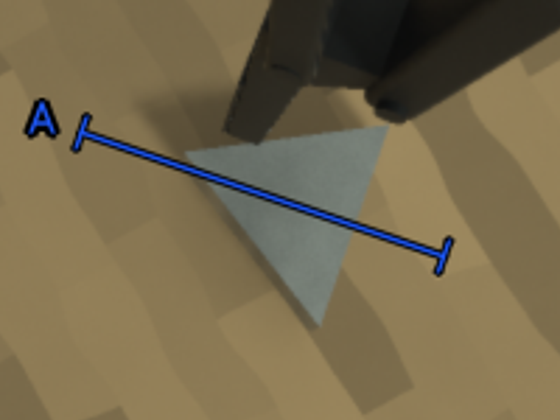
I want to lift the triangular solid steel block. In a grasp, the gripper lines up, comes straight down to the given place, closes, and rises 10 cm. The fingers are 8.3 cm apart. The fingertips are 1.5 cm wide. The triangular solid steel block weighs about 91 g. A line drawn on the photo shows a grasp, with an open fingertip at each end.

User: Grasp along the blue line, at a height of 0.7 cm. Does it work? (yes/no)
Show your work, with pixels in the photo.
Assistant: Open fingertips: [81, 132] and [443, 256]
Way in: clear.
The fingers overlap it by 0.6 cm from their tips.
Width at the pads: 3.8 cm
Once gripped, the pads press on it head-on.
Weight: about 91 g
Center of mass: [293, 205], 0.5 cm horizontally from the middle of where it's gripped
The pads can hold that.
Answer: yes
